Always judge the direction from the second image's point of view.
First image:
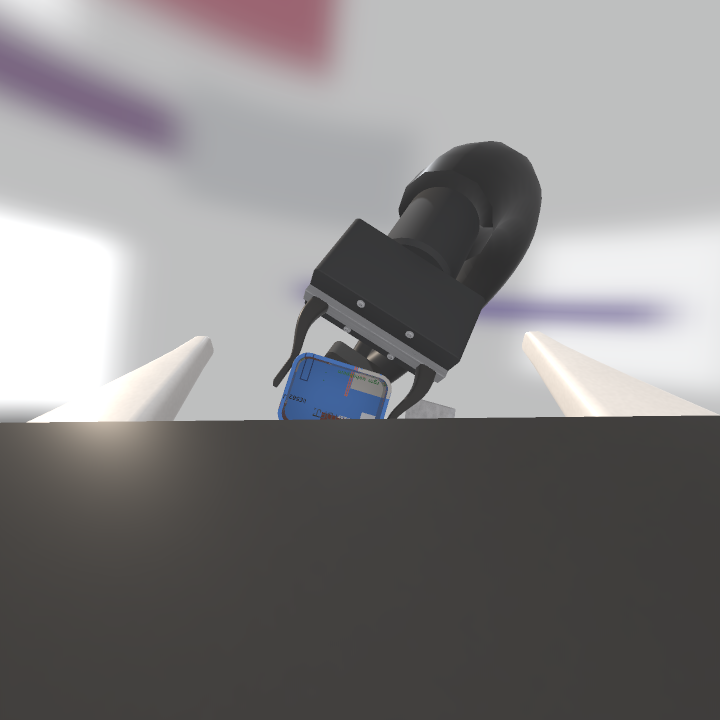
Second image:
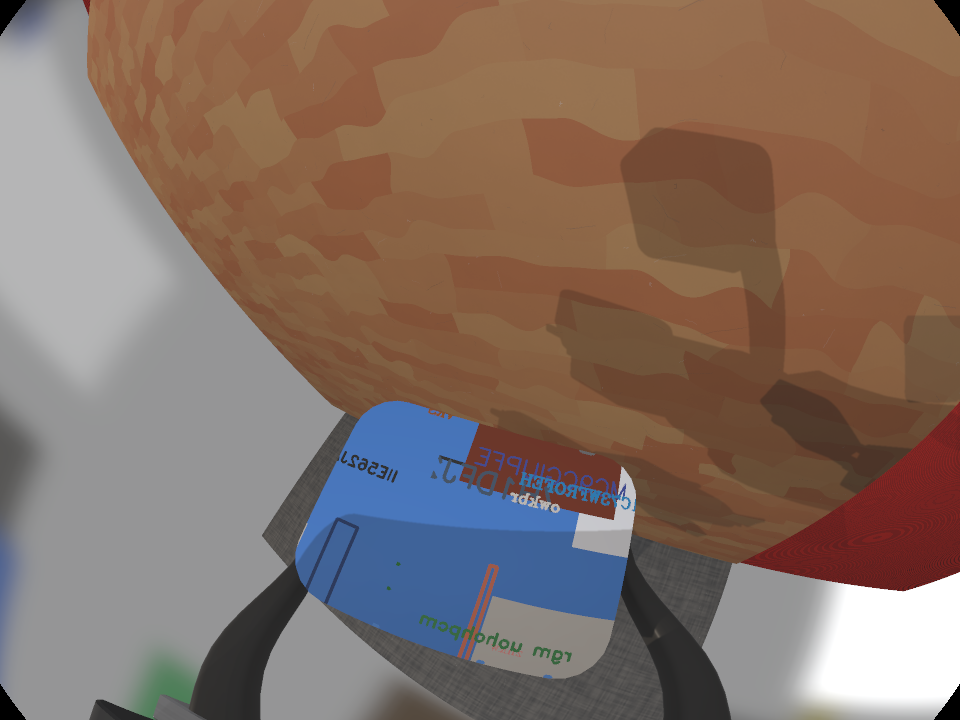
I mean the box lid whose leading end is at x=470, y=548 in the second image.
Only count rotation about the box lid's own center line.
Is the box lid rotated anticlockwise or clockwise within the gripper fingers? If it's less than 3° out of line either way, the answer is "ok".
Clockwise

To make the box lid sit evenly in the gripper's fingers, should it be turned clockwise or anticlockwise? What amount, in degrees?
15.0° anticlockwise

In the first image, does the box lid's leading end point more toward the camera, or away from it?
Toward
